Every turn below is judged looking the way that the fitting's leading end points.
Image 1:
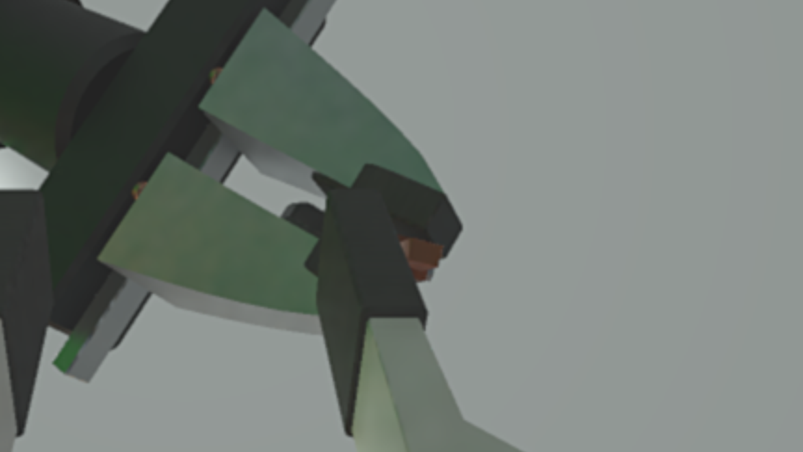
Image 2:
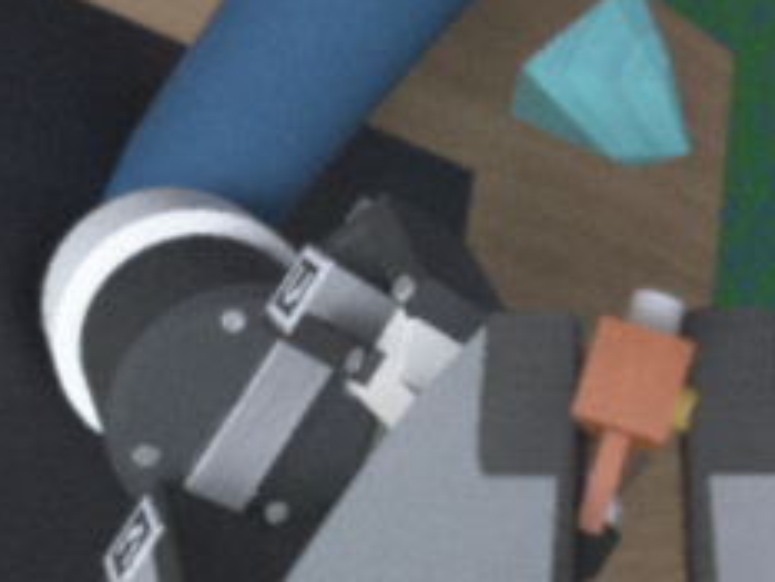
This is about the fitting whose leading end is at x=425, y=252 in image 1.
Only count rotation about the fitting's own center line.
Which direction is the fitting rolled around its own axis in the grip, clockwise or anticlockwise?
Clockwise
